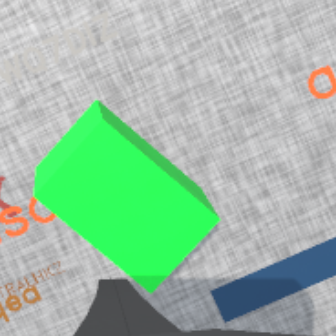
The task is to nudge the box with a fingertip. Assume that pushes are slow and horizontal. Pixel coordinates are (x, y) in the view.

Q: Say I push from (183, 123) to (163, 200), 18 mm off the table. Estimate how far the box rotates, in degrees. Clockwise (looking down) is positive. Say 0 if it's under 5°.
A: 31
